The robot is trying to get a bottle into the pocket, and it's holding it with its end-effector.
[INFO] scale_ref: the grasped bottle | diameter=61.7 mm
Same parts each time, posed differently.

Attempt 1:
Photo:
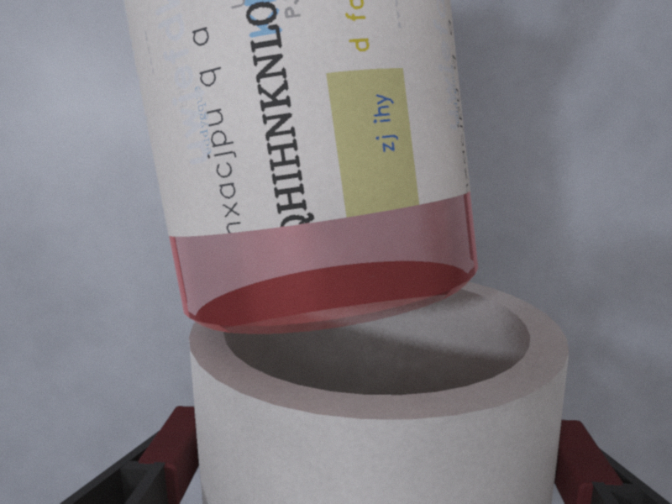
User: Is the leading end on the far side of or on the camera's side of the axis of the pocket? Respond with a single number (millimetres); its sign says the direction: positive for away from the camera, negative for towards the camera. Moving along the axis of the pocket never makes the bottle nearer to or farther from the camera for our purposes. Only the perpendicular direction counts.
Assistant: -1.4

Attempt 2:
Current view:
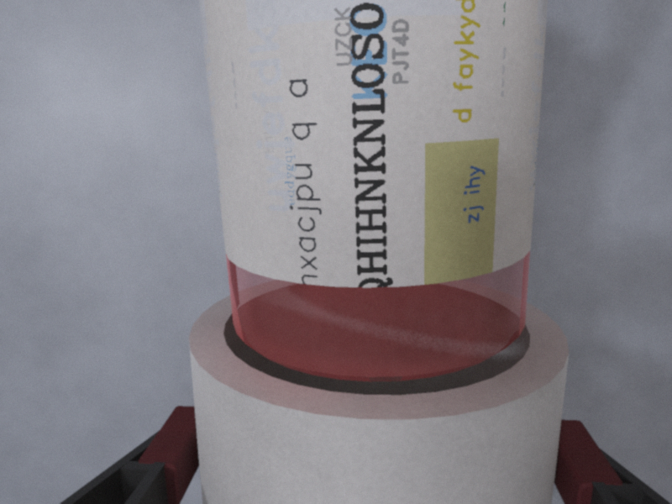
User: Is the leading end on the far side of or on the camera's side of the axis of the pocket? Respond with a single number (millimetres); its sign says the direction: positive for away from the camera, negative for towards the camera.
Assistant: -0.2

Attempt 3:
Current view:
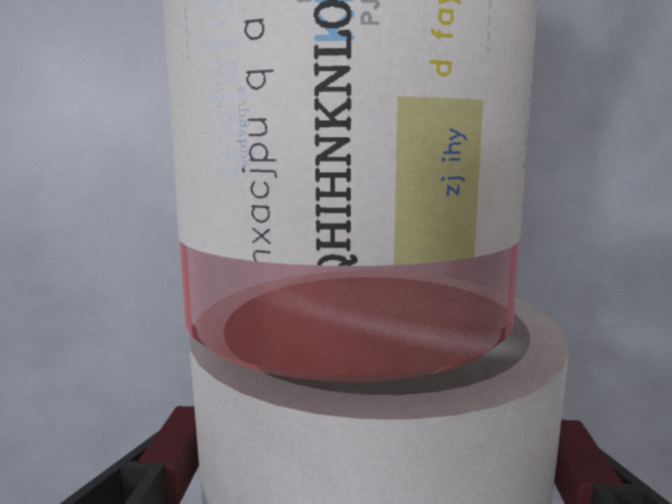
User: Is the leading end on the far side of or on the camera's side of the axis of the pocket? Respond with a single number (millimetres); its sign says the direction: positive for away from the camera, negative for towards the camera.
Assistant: -11.5

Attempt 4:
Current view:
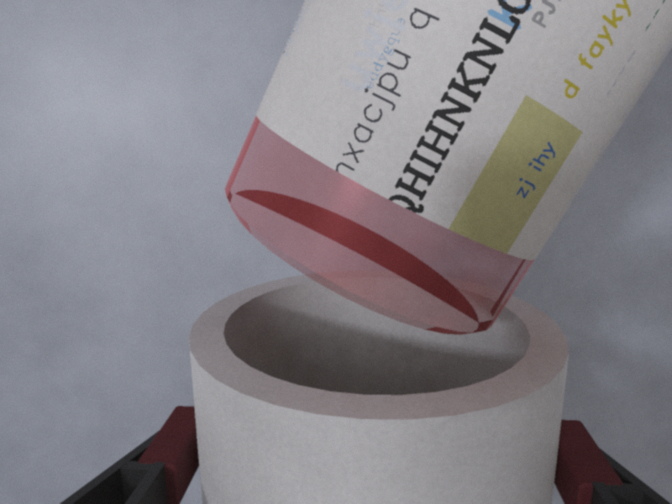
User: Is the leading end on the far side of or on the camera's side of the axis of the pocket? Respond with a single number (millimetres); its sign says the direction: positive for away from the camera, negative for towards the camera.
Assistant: -0.4
